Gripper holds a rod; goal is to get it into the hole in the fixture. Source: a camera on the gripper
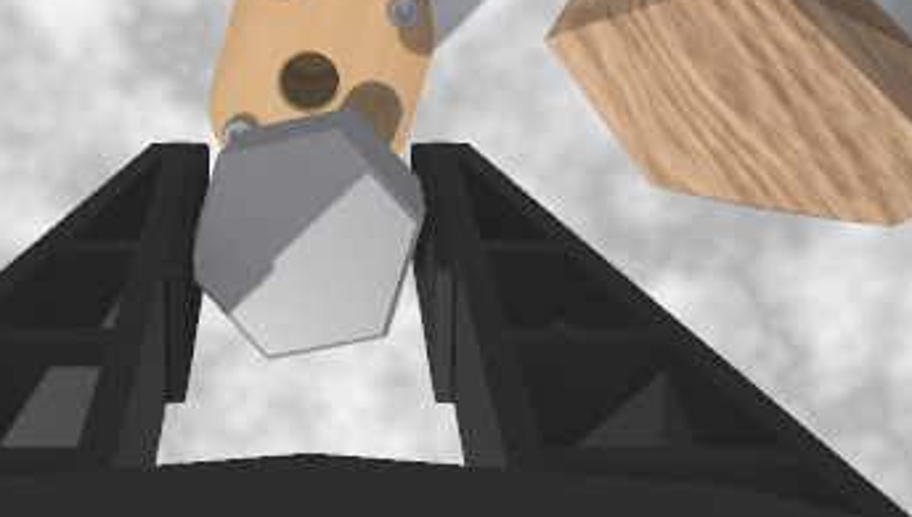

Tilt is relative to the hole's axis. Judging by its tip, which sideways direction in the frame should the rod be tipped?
Left
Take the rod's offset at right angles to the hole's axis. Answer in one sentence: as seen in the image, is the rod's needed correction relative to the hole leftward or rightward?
Its needed correction is leftward.
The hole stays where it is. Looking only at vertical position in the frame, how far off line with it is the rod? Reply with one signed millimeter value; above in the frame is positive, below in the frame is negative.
-1 mm
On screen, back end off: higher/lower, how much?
Higher, 6°
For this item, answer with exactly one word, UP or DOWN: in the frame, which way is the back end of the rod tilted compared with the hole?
UP
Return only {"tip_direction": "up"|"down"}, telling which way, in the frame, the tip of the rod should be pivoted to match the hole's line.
{"tip_direction": "up"}
